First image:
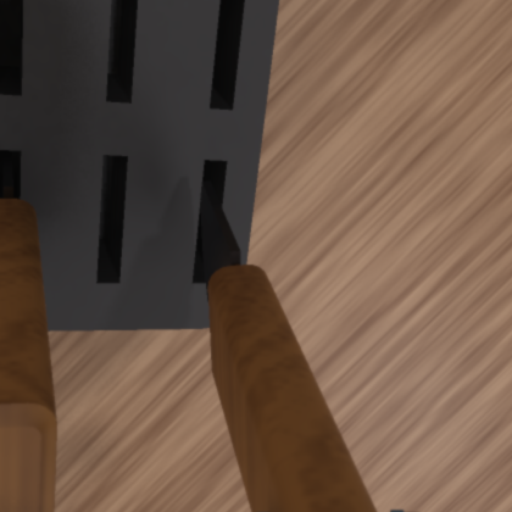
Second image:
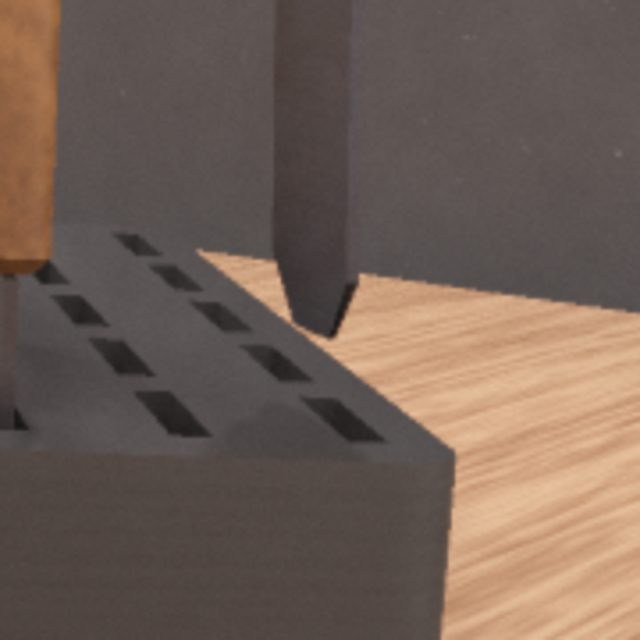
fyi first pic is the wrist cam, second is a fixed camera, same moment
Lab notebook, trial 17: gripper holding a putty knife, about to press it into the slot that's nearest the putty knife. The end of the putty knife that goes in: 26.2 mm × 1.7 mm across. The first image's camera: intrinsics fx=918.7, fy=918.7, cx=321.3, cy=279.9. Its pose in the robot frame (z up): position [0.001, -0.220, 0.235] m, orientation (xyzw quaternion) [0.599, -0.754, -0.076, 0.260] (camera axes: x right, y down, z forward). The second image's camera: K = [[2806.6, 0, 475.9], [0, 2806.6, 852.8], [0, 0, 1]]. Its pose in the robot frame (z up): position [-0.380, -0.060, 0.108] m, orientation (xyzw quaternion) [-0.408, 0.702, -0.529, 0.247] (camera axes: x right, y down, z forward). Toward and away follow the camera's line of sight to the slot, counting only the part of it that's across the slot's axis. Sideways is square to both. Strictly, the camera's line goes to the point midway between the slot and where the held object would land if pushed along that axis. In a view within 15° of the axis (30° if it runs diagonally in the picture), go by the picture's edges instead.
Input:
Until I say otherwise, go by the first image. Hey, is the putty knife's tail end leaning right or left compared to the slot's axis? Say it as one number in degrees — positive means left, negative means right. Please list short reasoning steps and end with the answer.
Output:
Tip at (203, 227)
50 mm back along its center line: (245, 342)
If it were straight, that would be at (261, 341)
The difference has a component of 14.9 px left
At about 6.11 px/mm, that's 14.9 / 6.11 = 2.4 mm
Its tail end leans asin(2.4 / 50) = 3° that way, so its tip points right
So: +3
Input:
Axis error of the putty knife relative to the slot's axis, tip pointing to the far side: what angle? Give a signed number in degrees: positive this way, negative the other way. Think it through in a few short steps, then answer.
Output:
If it were straight, the putty knife would be seen about 25° from end-on
It's seen about 24° from end-on
Its tail end leans 25 - 24 = 1° to the near side, so its tip points to the far side
So: +1
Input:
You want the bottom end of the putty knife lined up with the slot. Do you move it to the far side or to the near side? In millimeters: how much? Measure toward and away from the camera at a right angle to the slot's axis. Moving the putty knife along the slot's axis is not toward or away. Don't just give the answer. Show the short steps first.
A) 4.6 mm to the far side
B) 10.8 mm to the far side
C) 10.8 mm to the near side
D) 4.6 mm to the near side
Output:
The first image: tip at (203, 227), slot at (209, 223)
The second image: tip at (313, 331), slot at (341, 419)
Let g be the gap along the axis, d the offset away from the first image's camera, and s the offset to the right in the first image
s ≈ -1.5 mm
In the first image it looks 0.1 mm out along the axis: 0.42 g + 0.91 d + 0.01 s = 0.1
In the second image it looks 10.4 mm out along the axis: 0.98 g - 0.12 d + 0.12 s = 10.4
Solving: g = 10.2 mm, d = -4.6 mm
So: A
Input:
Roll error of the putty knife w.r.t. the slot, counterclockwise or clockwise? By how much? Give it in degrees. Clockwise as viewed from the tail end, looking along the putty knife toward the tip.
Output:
counterclockwise, 8 degrees
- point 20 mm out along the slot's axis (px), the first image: (228, 260)
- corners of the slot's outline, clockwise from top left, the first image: (204, 159), (227, 160), (214, 283), (192, 283)
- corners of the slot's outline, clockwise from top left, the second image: (296, 396), (335, 398), (390, 443), (348, 442)
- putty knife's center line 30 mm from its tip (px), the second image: (317, 80)
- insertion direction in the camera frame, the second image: [-0.09, 0.94, 0.32]
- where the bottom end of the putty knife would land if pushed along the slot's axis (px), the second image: (308, 413)
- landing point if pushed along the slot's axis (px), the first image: (194, 210)
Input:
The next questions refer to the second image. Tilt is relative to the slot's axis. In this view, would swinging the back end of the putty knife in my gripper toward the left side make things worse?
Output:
Yes
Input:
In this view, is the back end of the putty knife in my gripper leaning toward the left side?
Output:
Yes
